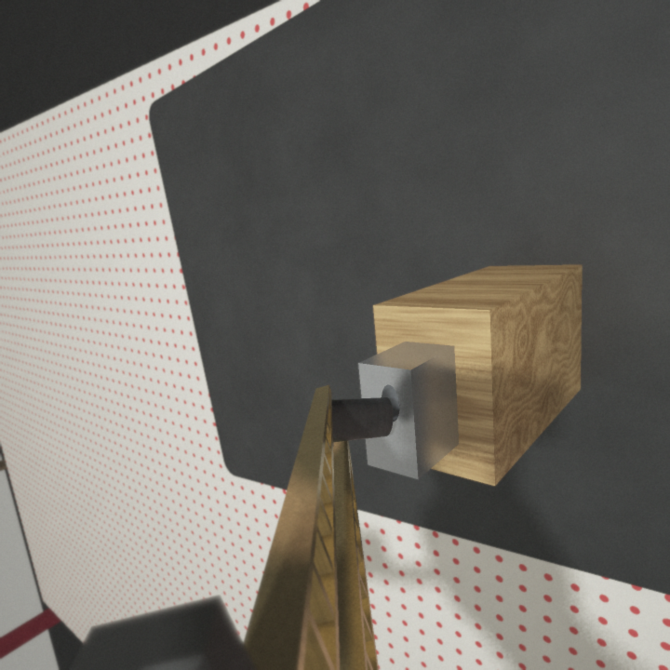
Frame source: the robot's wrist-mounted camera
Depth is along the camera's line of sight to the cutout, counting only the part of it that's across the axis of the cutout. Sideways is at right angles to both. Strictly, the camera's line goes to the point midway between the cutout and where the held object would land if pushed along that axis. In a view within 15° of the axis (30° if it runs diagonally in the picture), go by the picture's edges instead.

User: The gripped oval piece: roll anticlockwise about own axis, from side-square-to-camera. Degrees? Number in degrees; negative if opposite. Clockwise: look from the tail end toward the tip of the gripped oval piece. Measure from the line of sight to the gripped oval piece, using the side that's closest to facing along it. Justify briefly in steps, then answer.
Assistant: Across its tip, its midline runs from (385, 436) to (386, 397)
Square to the camera, that would run from (387, 436) to (384, 397)
So it's rolled about 11° clockwise
=> -11
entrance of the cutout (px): (390, 403)
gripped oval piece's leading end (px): (385, 416)
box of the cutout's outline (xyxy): [381, 384, 399, 421]
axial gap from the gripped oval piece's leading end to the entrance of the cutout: 5.0 mm
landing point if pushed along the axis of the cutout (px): (393, 411)
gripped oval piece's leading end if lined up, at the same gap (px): (382, 408)
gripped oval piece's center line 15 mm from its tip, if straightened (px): (360, 433)
